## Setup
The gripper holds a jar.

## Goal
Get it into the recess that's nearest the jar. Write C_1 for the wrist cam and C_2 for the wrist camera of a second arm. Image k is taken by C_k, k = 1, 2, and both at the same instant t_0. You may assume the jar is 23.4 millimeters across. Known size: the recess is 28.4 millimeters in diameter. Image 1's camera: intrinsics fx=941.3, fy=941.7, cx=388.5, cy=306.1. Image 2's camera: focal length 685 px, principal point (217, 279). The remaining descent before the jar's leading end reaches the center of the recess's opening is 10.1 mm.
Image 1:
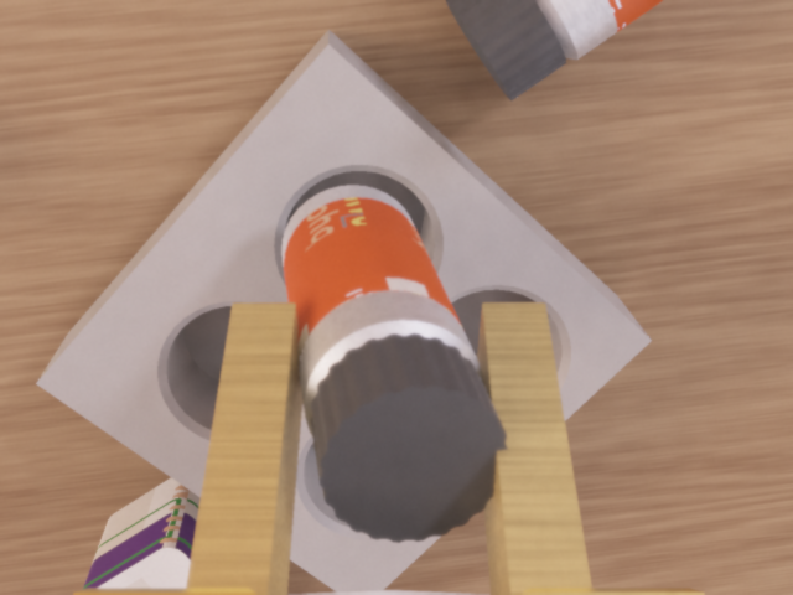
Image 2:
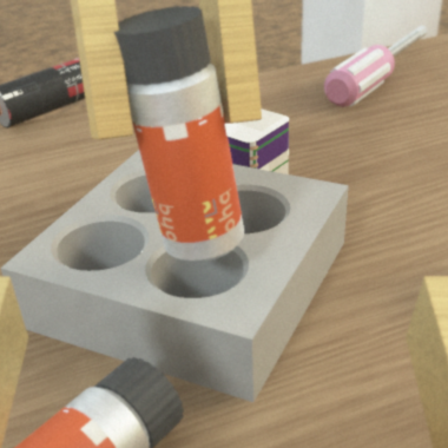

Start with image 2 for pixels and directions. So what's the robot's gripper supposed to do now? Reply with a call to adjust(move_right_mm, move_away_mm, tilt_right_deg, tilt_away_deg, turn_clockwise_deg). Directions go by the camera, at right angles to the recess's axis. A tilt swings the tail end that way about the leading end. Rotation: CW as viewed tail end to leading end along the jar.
adjust(-3.0, 3.4, 7, -4, 0)
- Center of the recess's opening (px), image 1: (359, 247)
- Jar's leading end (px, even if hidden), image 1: (348, 244)
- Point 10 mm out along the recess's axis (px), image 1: (360, 266)
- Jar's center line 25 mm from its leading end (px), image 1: (368, 311)
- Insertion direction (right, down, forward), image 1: [-0.06, -0.38, 0.92]
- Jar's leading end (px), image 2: (205, 243)
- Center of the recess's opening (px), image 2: (197, 265)
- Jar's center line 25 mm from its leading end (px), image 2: (188, 165)
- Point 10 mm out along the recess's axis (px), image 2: (194, 238)
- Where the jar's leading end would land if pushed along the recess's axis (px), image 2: (207, 271)
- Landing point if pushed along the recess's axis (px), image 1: (347, 227)
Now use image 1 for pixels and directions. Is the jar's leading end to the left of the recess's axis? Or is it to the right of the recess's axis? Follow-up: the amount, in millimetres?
1.9 mm left
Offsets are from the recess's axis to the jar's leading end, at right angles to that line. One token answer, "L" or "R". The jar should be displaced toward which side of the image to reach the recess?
R
